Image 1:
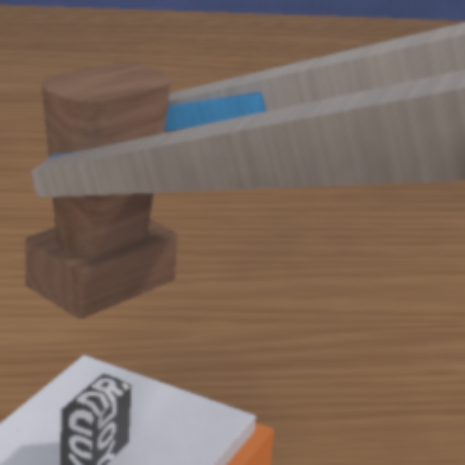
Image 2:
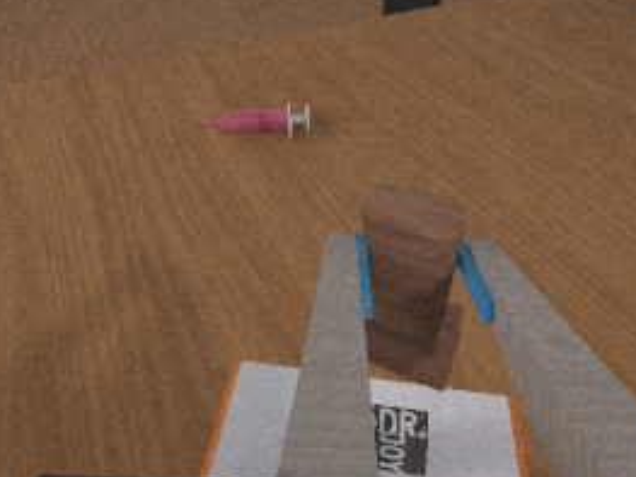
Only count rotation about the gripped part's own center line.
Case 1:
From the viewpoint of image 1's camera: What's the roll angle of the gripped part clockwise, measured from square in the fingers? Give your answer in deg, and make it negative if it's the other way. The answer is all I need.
23.5
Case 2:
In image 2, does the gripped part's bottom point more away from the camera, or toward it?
Away
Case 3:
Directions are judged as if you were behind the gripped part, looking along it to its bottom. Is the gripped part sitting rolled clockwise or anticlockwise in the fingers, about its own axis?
Clockwise
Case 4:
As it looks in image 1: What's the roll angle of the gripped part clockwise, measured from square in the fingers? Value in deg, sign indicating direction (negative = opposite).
23.5
